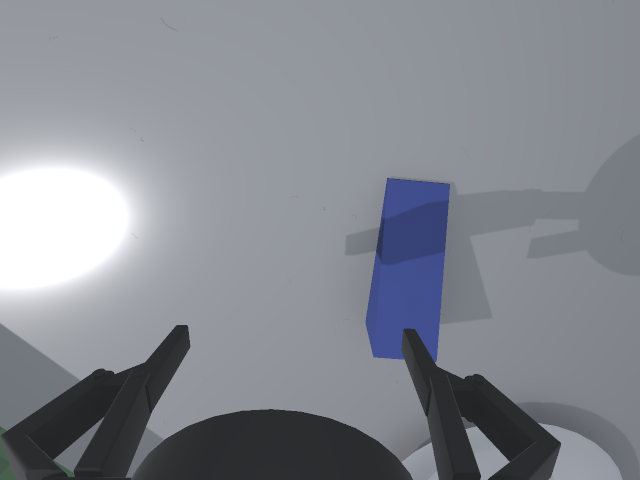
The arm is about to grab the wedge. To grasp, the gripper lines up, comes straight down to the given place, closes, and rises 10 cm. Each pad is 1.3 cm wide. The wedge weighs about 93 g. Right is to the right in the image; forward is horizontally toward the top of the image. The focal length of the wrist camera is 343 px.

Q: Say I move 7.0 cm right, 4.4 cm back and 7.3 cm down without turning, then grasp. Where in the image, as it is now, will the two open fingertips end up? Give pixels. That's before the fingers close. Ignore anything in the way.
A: [325, 331] and [469, 333]

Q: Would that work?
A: Yes
